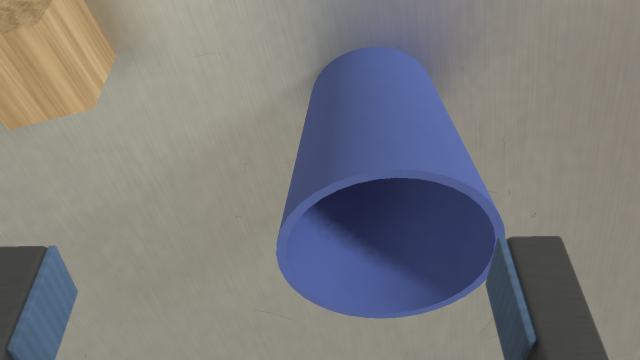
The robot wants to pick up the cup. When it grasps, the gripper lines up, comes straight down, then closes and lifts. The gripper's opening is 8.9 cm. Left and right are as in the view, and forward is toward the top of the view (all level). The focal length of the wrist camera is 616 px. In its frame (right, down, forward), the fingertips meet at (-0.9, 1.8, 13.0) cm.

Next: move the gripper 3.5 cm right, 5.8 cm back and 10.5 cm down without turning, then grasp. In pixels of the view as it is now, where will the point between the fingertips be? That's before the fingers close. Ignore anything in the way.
(384, 148)

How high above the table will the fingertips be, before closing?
4.8 cm

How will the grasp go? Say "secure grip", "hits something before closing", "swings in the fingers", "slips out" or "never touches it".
secure grip

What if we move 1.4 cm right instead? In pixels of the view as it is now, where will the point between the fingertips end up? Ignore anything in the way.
(343, 264)

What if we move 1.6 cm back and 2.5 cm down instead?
(285, 228)
